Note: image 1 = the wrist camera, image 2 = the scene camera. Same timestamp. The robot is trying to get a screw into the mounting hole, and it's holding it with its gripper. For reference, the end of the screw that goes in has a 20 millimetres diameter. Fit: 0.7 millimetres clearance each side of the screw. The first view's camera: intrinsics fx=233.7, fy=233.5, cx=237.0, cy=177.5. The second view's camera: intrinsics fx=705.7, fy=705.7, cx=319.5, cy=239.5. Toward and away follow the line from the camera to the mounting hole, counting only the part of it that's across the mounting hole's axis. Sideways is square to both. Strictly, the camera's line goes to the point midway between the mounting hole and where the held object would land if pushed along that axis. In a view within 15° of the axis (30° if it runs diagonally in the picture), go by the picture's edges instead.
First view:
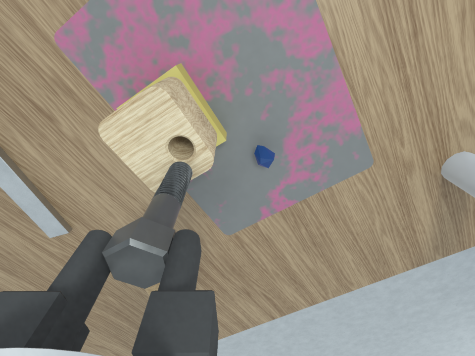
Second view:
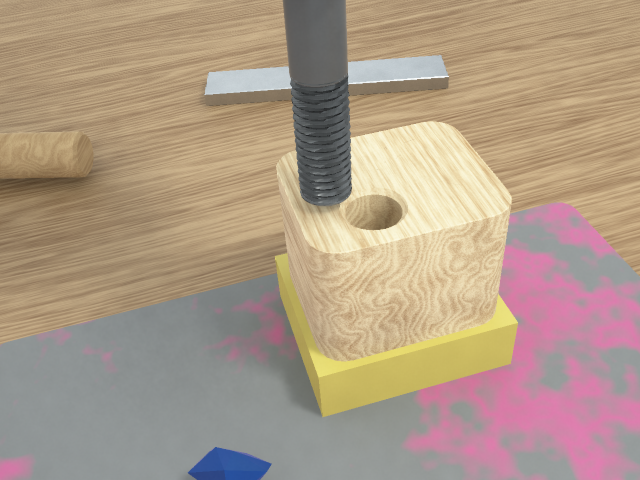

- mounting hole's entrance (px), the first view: (180, 149)
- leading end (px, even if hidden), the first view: (181, 171)
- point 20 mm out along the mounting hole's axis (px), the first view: (175, 159)
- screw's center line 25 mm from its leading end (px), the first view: (174, 186)
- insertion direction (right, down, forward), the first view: [-0.02, -0.50, 0.87]
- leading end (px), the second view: (326, 191)
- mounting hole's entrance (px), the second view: (373, 207)
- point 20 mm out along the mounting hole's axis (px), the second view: (372, 163)
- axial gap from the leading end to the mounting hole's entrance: 4.3 mm
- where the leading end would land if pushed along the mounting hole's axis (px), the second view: (326, 200)
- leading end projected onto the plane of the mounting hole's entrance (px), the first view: (182, 168)

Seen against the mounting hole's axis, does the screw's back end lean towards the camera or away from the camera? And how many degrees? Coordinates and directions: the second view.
2 degrees away

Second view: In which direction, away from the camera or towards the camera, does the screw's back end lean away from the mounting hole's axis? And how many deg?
2 degrees away

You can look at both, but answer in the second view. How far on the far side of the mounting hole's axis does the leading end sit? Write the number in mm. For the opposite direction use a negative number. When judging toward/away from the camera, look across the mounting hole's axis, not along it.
5.6

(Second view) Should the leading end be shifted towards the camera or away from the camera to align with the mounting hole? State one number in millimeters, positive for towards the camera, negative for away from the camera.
5.6

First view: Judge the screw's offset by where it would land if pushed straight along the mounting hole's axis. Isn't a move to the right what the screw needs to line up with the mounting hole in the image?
No
